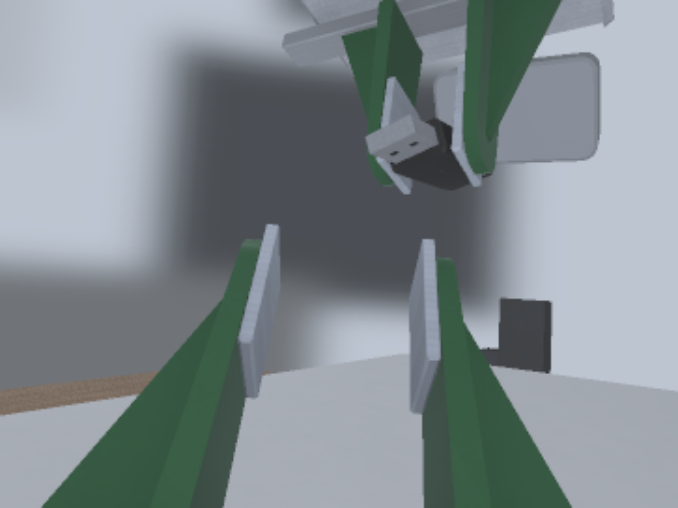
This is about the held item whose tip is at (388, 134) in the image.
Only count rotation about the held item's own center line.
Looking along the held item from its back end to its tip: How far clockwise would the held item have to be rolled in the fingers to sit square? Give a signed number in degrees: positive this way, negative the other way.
-14
